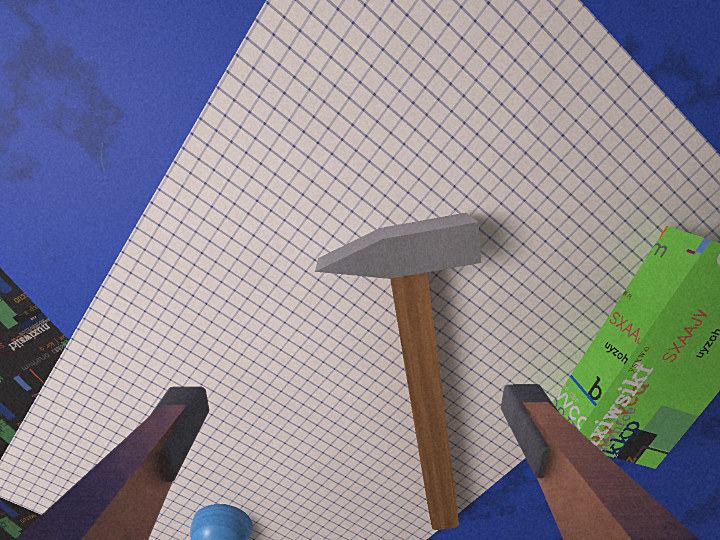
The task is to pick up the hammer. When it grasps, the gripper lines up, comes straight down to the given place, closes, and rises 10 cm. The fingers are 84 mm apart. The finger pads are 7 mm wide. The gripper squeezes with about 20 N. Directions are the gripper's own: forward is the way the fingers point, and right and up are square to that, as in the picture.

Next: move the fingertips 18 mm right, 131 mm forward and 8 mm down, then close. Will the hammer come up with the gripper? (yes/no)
no
